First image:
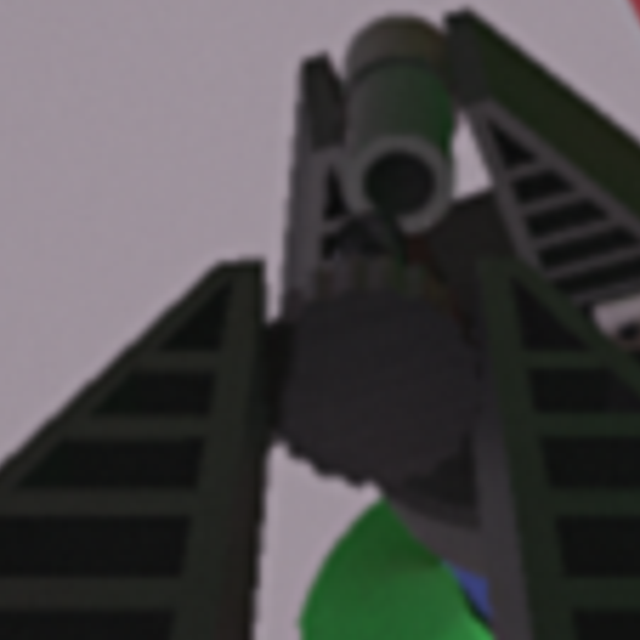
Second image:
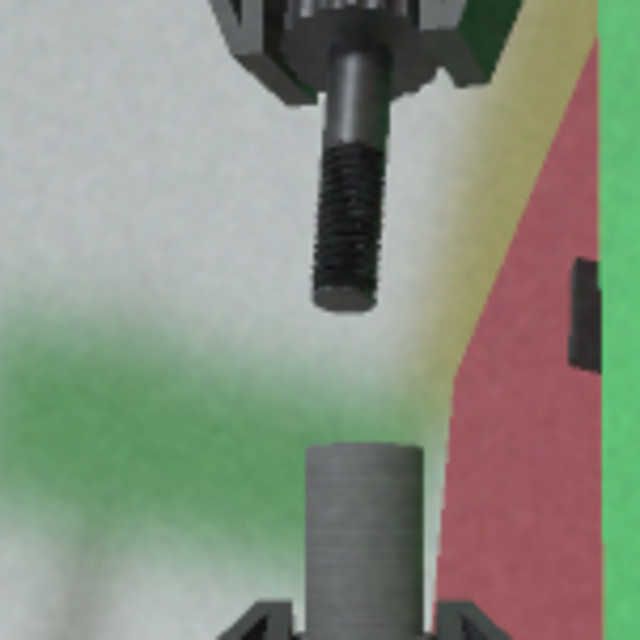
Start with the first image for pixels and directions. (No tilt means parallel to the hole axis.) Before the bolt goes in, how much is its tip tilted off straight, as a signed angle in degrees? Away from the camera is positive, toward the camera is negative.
+8.7°

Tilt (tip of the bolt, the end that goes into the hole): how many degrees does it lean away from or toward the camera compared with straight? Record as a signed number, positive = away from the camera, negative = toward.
8.7°

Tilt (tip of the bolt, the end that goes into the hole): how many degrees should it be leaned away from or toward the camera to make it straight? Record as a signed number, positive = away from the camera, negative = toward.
-8.7°

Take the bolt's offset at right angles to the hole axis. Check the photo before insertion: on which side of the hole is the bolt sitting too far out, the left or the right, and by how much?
The left, 3.0 mm
